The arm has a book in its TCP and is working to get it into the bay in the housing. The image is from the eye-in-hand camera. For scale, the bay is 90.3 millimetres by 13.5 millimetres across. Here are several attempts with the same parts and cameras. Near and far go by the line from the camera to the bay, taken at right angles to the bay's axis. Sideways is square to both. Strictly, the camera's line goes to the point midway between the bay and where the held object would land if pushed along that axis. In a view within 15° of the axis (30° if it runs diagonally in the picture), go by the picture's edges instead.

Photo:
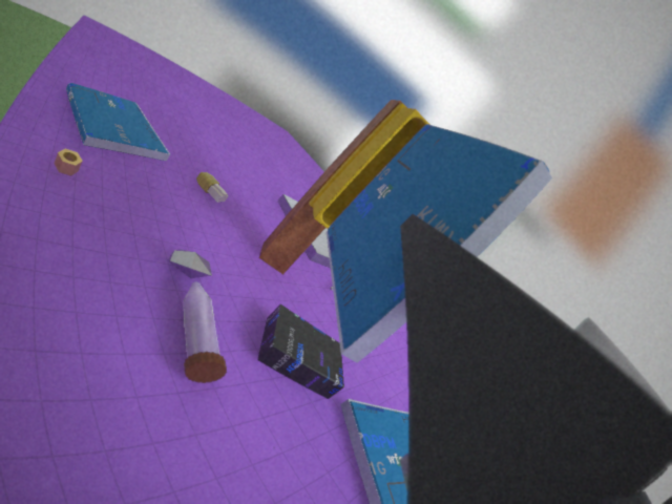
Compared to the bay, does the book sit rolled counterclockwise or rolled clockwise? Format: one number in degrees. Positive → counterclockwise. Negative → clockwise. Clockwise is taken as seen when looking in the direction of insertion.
0

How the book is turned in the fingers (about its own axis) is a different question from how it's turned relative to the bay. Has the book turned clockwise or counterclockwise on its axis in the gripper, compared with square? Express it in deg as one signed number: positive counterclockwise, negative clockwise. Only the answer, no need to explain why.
0

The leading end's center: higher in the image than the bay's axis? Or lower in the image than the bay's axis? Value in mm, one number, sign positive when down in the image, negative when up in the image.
0

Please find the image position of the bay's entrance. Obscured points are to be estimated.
[374, 173]

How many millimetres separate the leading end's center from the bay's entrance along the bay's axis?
21 mm

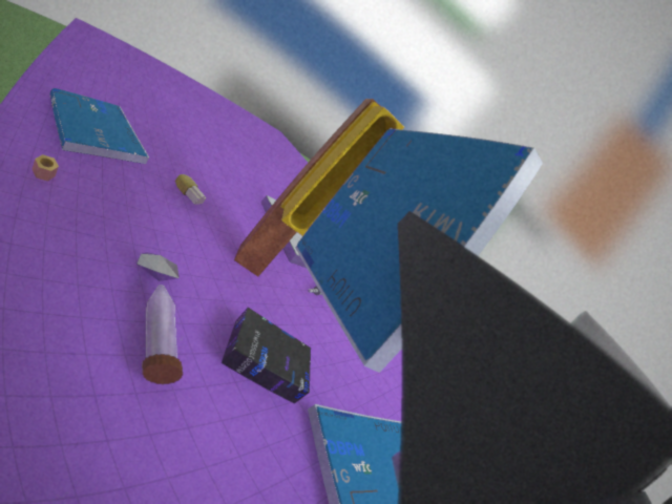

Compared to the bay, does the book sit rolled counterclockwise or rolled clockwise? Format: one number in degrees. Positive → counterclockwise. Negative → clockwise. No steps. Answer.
0

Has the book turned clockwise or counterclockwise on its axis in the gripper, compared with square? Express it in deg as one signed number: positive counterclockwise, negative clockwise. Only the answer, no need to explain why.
1

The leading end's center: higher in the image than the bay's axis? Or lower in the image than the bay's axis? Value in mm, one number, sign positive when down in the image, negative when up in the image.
4

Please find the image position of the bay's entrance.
[341, 173]

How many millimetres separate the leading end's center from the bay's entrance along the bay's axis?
Unclear when looking along the axis: probably 5 to 26 mm. A look from the side would help.

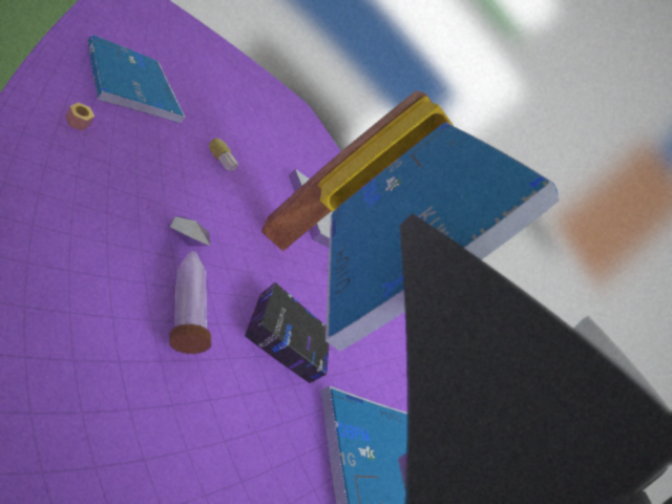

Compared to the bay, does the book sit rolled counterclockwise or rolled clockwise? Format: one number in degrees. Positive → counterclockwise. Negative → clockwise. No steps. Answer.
0

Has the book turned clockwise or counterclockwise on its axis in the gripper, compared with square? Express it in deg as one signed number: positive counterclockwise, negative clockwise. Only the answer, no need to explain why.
-6

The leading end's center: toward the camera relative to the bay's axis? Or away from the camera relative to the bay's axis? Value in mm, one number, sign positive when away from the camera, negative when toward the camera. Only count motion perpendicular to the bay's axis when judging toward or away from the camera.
1

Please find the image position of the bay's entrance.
[387, 163]

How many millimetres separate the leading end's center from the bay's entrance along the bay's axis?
18 mm

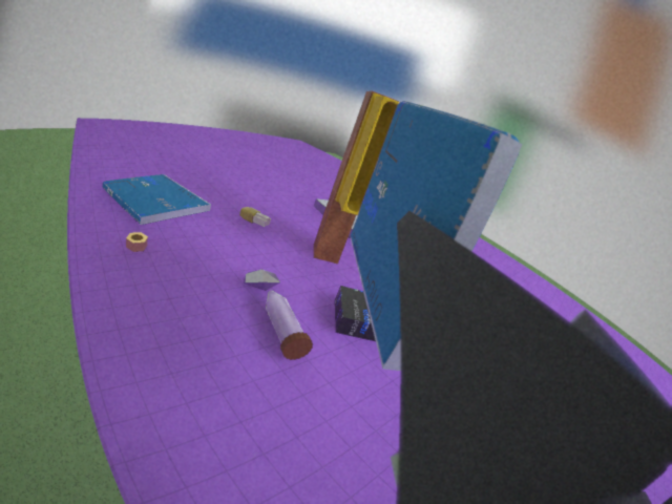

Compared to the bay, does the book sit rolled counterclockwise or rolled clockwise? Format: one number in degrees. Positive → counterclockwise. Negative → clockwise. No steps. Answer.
1

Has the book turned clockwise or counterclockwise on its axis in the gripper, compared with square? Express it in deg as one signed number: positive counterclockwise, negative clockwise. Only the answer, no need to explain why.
25

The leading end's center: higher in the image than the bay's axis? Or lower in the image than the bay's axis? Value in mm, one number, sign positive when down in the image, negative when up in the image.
-3

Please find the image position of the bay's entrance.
[373, 158]

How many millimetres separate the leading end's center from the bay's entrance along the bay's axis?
Unclear from this far: probably 46 to 72 mm. A closer look would settle it.

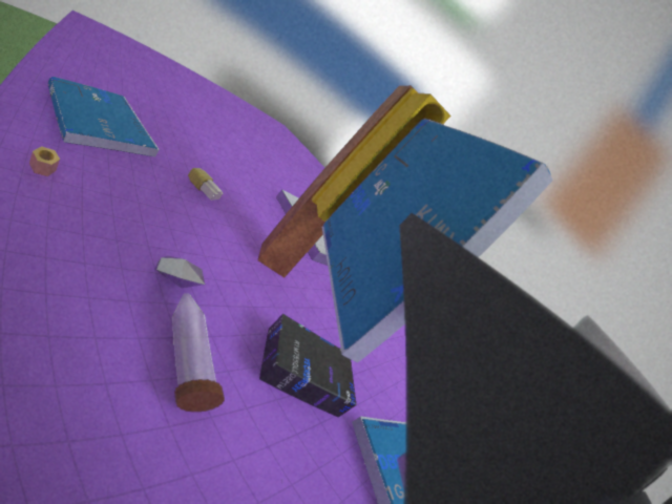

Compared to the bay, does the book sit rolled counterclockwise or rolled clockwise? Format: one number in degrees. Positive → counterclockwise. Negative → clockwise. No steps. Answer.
-1

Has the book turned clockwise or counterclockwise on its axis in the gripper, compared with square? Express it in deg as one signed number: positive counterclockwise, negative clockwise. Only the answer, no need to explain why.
0

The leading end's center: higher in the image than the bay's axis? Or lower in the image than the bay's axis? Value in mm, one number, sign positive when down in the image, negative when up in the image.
7

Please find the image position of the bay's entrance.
[385, 165]

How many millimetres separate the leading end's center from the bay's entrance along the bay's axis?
0 mm

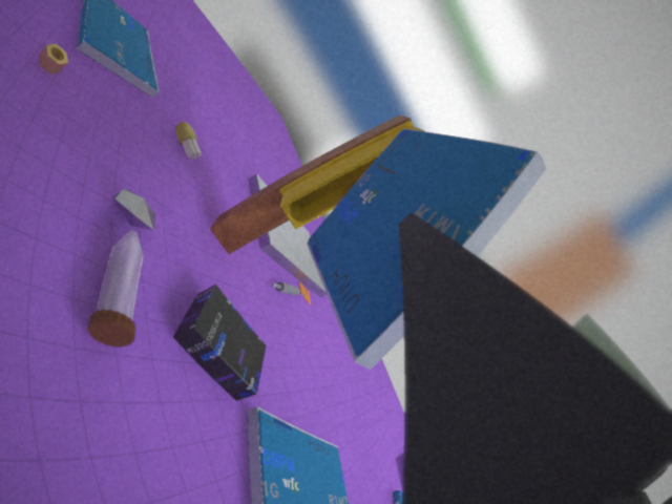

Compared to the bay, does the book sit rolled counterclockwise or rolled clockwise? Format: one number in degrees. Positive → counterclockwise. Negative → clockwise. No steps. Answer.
20

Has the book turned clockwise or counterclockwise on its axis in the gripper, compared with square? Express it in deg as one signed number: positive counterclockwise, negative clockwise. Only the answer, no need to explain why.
0

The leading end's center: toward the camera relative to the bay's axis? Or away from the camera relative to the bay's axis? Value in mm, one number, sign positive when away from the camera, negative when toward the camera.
3

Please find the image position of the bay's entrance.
[358, 180]

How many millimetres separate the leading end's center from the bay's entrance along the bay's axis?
7 mm

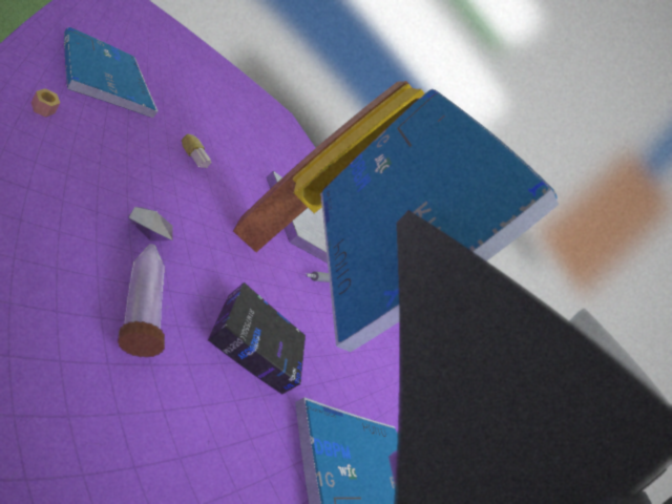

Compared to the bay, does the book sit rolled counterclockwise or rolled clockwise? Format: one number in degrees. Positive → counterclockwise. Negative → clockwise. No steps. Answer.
8

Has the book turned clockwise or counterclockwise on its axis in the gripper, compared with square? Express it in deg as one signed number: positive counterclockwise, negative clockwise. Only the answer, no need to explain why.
-1

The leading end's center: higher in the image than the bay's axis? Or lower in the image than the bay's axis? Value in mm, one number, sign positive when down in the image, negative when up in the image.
-5

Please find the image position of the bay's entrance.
[366, 152]

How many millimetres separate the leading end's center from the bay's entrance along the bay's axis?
Unclear when looking along the axis: probably 0 to 13 mm. A look from the side would help.
